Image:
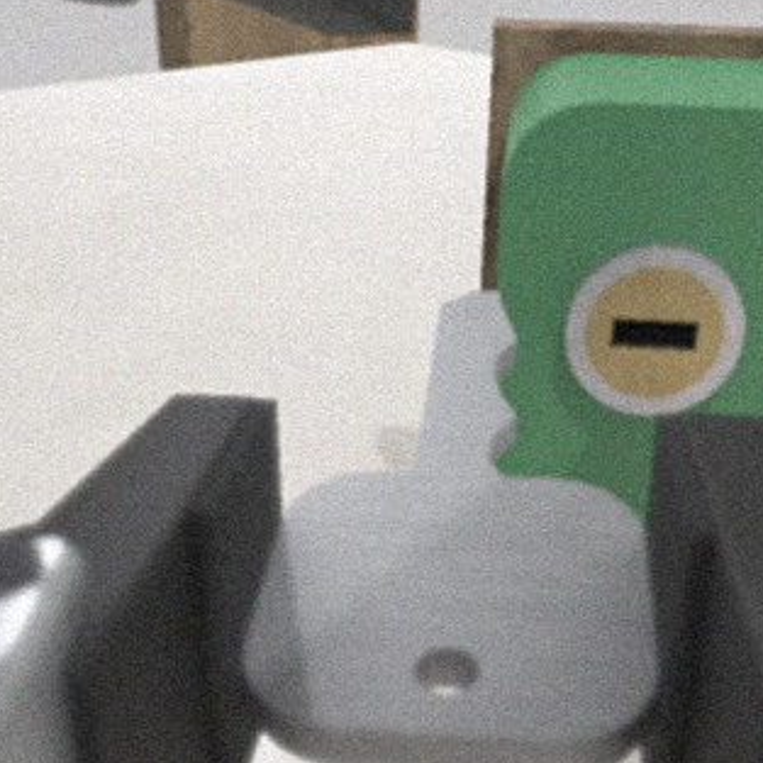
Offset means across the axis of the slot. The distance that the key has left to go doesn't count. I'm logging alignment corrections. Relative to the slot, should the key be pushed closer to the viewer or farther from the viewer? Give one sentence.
It should be pushed farther from the viewer.
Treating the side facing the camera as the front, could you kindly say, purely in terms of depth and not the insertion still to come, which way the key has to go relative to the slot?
Toward the back
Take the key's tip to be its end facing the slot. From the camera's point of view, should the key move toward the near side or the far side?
Toward the far side.
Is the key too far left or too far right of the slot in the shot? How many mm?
Left, 16 mm
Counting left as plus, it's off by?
16 mm
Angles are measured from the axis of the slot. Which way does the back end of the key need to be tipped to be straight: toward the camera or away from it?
The back end needs to be tipped toward the camera.
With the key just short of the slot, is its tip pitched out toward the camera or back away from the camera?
Out toward the camera
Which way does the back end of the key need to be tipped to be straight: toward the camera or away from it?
The back end needs to be tipped toward the camera.
